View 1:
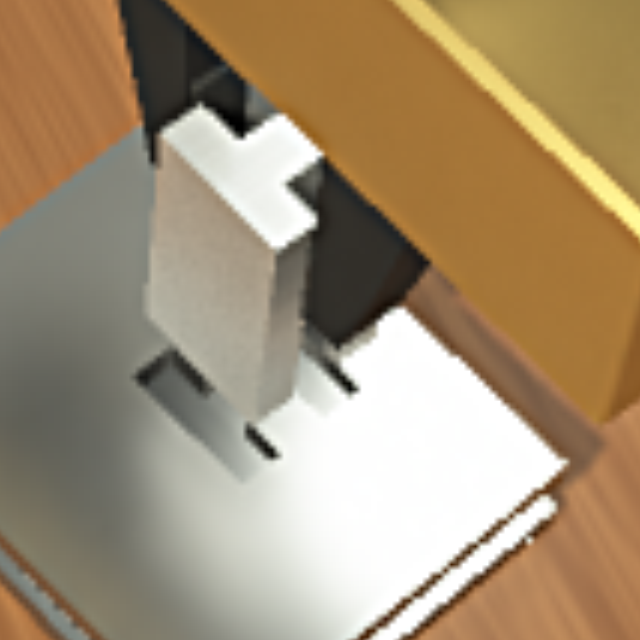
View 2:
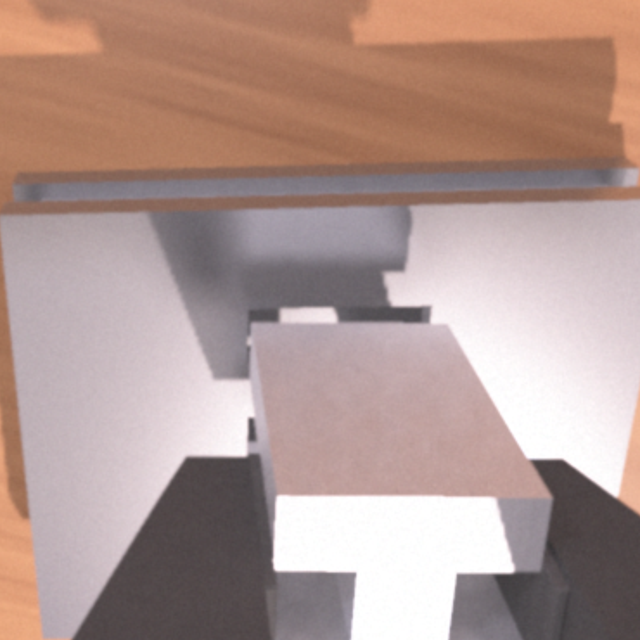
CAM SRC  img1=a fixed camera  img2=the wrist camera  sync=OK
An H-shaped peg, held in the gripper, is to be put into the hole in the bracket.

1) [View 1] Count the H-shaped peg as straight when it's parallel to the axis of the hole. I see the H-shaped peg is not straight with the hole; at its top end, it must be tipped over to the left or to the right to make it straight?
It must be tipped to the left.
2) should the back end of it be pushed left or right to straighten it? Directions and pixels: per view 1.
left
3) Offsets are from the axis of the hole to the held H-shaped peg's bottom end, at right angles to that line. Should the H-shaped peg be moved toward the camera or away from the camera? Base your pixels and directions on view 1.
toward the camera
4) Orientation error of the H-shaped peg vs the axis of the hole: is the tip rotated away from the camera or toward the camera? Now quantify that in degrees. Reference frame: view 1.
toward, 3 degrees
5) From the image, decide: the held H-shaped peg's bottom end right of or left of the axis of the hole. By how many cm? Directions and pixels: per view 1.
right, 0.1 cm
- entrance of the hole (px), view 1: [247, 382]
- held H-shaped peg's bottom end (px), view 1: [261, 326]
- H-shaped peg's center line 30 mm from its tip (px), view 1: [278, 189]
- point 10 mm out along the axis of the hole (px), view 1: [249, 343]
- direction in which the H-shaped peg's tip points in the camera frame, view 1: [-0.08, 0.43, 0.90]
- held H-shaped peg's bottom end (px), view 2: [342, 411]
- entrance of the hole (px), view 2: [335, 388]
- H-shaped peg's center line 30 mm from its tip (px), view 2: [385, 553]
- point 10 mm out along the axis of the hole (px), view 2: [345, 428]
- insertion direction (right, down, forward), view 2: [0.02, -0.49, 0.87]
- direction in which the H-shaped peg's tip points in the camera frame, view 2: [0.03, -0.43, 0.90]
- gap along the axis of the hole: 1.1 cm
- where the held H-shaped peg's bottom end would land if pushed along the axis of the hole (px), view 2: [331, 369]
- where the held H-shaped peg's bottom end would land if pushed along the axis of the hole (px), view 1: [259, 368]
